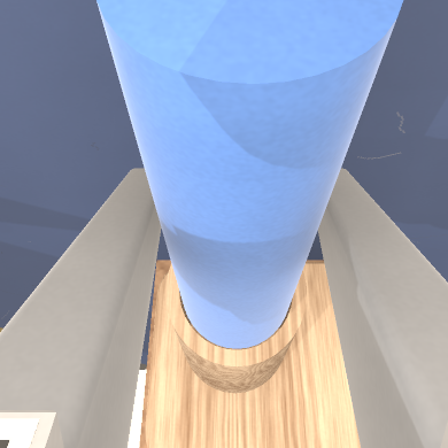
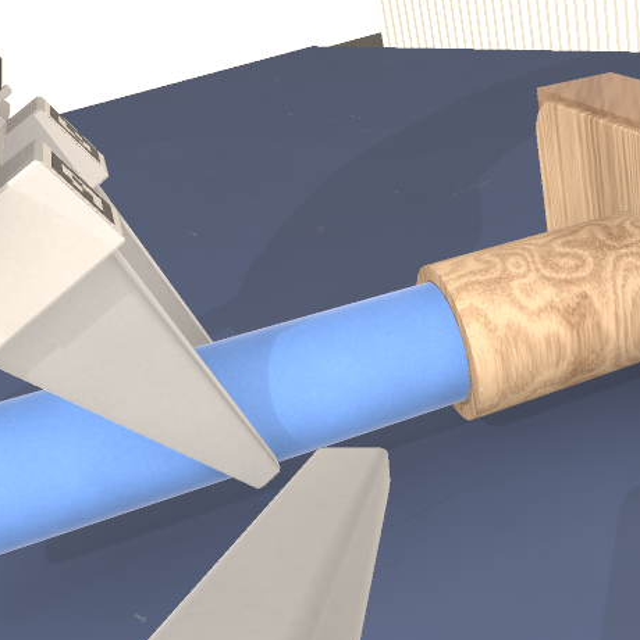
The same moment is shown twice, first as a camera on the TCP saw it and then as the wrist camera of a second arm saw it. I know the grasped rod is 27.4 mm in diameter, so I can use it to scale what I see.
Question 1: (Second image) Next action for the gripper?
It's lined up and straight, so slide it straight in.
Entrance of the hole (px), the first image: (236, 286)
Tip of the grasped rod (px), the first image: (236, 288)
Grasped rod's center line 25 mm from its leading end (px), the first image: (237, 254)
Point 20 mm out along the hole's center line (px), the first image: (237, 259)
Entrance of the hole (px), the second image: (446, 343)
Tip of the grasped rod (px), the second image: (444, 341)
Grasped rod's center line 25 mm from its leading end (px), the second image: (335, 375)
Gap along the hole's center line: 0.2 mm
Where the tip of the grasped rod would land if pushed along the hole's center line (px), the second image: (445, 341)
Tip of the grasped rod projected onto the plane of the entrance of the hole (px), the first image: (236, 288)
